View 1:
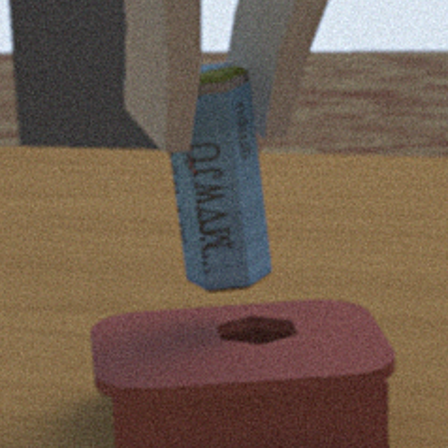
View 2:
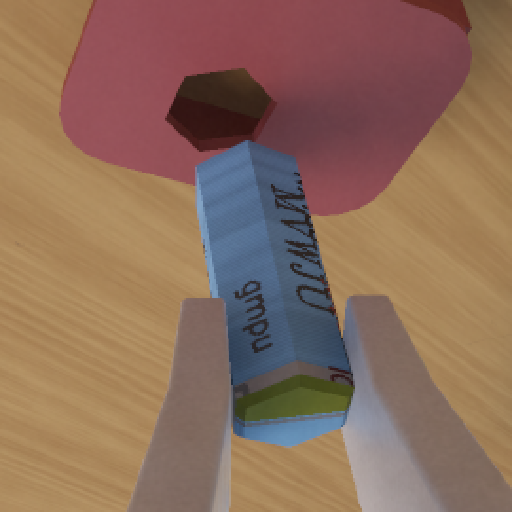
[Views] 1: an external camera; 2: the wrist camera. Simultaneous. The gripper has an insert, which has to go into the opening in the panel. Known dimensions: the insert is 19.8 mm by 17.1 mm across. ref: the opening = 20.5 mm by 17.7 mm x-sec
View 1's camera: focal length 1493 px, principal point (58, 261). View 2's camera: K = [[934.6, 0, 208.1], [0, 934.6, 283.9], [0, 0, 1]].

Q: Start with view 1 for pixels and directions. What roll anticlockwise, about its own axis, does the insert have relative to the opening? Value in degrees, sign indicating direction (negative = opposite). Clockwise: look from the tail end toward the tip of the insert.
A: 22
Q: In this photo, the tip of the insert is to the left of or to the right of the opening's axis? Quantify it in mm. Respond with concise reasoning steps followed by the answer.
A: Tip at (229, 280), opening at (256, 329)
Gap along the axis ≈ 11.2 mm
Pushed straight in, it lands at (231, 325)
Its miss has a component of 25.0 px to the left
Scale that way ≈ 4.34 px/mm
Offset = 25.0 / 4.34 = 5.8 mm
Answer: 5.8 mm left
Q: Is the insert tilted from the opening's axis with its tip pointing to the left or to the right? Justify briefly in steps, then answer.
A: Tip at (229, 280)
30 mm back along its center line: (214, 155)
If it were straight, that would be at (224, 153)
The difference has a component of 10.8 px to the left
At about 4.46 px/mm, that's 10.8 / 4.46 = 2.4 mm
Its tail end leans asin(2.4 / 30) = 5° that way, so its tip points to the right
Answer: right
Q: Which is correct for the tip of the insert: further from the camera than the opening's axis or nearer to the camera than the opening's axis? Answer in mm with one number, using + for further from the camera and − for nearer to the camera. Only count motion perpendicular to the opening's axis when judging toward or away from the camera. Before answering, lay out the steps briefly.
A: View 1: tip at (229, 280), opening at (256, 329)
View 2: tip at (243, 176), opening at (220, 111)
Let g be the gap along the axis, d the offset away from view 1's camera, and s the offset to the right in view 1
s ≈ -5.8 mm
In view 1 it looks 11.6 mm out along the axis: 0.94 g + 0.34 d = 11.6
In view 2 it looks 3.0 mm across the axis (right is positive): -0.55 d - 0.84 s = 3.0
Solving: g = 11.1 mm, d = 3.4 mm
Answer: 3.4
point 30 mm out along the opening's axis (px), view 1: (252, 204)
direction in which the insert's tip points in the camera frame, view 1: [0.15, 0.94, 0.30]
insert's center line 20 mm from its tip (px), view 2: (262, 263)
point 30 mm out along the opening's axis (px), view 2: (231, 234)
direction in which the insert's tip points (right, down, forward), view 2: [-0.13, -0.78, 0.61]
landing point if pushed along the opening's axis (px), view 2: (239, 134)
